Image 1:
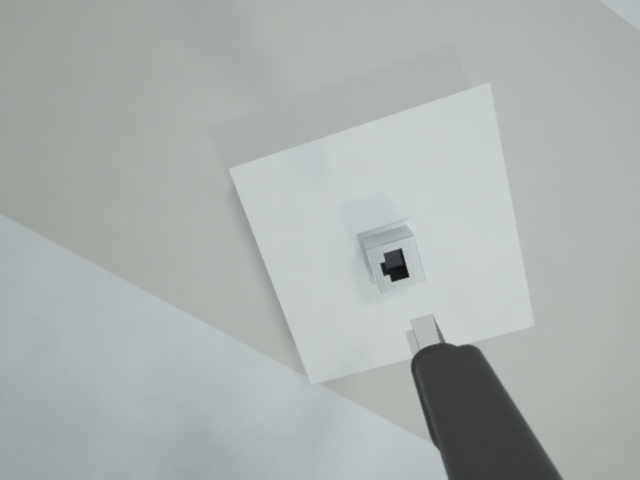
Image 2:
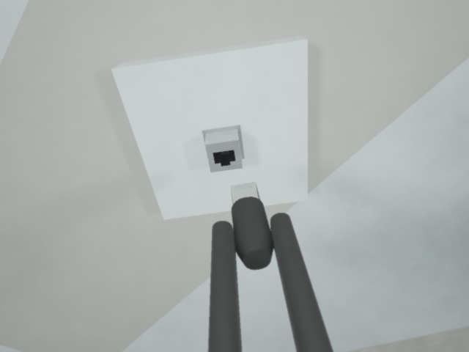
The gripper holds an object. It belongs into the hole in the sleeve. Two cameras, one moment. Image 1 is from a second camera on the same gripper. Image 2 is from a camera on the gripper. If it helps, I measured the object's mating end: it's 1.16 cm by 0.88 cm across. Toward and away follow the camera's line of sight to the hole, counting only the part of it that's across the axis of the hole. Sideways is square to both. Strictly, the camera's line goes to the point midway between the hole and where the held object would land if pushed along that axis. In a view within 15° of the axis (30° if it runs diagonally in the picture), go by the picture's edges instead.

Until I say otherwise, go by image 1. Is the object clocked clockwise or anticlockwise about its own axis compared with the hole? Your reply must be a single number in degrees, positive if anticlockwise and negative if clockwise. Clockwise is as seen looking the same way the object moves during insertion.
0
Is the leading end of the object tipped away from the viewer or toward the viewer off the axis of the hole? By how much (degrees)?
toward, 2°
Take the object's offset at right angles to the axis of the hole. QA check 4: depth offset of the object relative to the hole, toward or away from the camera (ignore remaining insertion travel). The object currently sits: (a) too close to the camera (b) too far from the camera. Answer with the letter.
b
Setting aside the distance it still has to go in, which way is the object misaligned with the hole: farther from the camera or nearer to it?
Farther
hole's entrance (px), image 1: (396, 265)
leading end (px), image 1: (425, 333)
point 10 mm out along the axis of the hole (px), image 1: (401, 274)
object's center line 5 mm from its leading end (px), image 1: (429, 343)
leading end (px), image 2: (243, 189)
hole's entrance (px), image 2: (224, 156)
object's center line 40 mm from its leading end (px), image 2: (256, 255)
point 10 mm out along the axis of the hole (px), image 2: (224, 165)
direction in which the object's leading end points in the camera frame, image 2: [-0.09, -0.54, 0.84]
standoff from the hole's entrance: 36 mm
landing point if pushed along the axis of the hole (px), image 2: (239, 154)
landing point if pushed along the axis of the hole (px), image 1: (403, 285)
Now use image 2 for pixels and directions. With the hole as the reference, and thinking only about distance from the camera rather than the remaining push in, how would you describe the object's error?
Closer to the camera than the target
